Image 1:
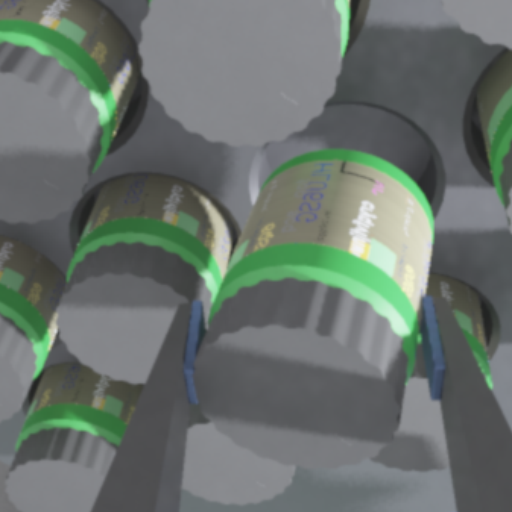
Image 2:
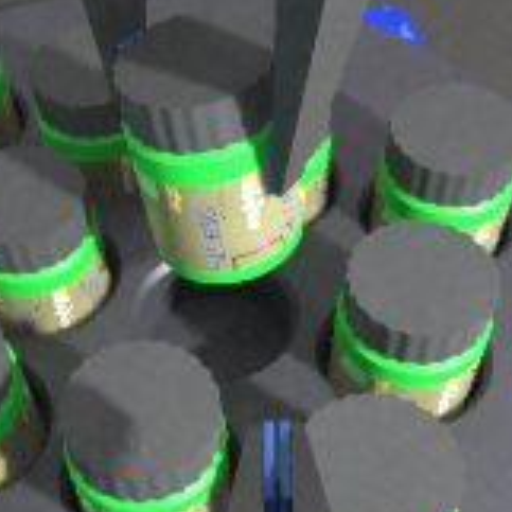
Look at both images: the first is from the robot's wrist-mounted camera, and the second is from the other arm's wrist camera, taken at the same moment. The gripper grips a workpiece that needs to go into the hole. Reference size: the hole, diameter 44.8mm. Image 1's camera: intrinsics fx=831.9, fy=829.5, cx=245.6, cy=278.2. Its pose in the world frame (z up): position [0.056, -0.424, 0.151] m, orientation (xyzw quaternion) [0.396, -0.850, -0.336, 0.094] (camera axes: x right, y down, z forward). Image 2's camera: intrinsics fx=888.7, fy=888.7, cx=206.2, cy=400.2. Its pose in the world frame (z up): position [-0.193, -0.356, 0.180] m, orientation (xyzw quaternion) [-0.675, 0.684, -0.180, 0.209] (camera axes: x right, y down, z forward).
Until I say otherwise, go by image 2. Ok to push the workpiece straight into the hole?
No. Tilt the workpiece's rear end 7.0° right and 4.9° towards the camera, pivoting on its leading end. Move the workpiece 5 mm left and 7 mm towards the camera. Then slide it straight in.
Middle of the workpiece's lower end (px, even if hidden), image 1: (343, 220)
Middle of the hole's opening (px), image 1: (346, 188)
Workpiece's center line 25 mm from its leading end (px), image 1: (322, 294)
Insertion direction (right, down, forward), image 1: [0.10, -0.65, 0.76]
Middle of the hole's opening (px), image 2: (214, 312)
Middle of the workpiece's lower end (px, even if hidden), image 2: (229, 235)
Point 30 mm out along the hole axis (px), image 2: (210, 241)
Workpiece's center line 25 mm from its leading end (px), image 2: (214, 160)
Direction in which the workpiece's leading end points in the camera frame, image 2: [0.17, 0.59, 0.79]
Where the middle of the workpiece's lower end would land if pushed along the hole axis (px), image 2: (231, 293)
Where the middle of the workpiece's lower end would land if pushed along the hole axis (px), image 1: (345, 160)

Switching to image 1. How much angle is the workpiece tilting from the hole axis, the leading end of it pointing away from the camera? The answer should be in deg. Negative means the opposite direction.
-0.9
